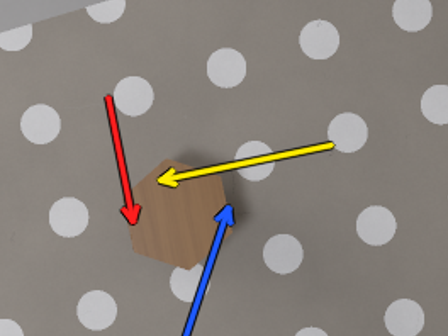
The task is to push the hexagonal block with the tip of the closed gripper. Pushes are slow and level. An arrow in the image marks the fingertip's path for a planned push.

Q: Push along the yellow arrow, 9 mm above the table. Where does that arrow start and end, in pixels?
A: From [331, 145] to [160, 180]

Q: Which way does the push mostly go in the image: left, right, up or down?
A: left

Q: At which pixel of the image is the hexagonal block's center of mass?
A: [173, 214]

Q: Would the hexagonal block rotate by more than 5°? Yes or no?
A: Yes
